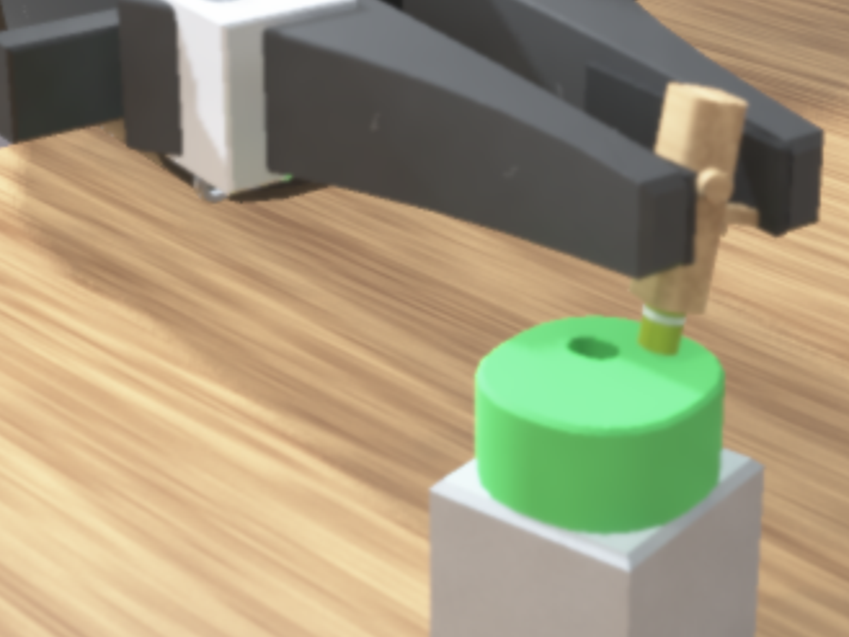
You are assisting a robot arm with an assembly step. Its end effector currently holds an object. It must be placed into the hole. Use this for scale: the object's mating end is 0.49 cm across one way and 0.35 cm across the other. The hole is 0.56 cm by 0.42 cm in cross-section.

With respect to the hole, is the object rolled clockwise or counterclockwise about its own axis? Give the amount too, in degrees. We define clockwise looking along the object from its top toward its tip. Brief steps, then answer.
Across its tip, its midline runs from [641, 347] to [673, 349]
Matched to the hole, that would run from [648, 350] to [666, 346]
So it's rolled about 33° clockwise
Final answer: clockwise, 33°
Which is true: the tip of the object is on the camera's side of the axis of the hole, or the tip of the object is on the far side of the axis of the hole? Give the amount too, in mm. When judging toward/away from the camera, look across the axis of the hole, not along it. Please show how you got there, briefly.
Tip at [657, 348], hole at [594, 348]
Gap along the axis ≈ 0.7 mm
Pushed straight in, it lands at [657, 354]
Its miss has a component of 4.2 px towards the camera
Scale that way ≈ 4.62 px/mm
Offset = 4.2 / 4.62 = 0.9 mm
Final answer: camera's side, 0.9 mm
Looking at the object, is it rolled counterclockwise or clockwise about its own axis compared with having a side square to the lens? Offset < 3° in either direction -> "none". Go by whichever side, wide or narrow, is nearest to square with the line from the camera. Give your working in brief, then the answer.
Across its tip, its midline runs from [641, 347] to [673, 349]
Square to the camera, that would run from [640, 344] to [674, 352]
So it's rolled about 28° counterclockwise
Final answer: counterclockwise
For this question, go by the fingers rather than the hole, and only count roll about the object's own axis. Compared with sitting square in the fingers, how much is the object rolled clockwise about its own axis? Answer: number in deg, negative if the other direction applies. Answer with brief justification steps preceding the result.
Across its tip, its midline runs from [641, 347] to [673, 349]
Square in the fingers, that would run from [644, 348] to [670, 348]
So it's rolled about 16° clockwise
Final answer: 16
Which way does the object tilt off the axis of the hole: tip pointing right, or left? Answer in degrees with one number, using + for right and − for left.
-9
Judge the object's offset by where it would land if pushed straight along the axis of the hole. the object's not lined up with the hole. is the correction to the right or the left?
to the left
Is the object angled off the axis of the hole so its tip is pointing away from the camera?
no
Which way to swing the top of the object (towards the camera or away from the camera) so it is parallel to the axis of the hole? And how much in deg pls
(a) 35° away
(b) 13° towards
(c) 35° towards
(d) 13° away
b
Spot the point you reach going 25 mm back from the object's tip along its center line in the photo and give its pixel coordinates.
[706, 101]
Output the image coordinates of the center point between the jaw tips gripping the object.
[739, 206]
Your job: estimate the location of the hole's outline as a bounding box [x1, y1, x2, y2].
[567, 336, 621, 359]
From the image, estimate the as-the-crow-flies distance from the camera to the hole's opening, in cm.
22.1 cm
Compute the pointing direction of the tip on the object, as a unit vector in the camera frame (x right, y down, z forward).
[-0.18, 0.97, 0.15]
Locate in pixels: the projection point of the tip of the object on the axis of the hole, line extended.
[594, 341]
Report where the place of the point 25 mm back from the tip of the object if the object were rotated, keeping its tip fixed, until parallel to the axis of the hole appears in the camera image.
[665, 111]
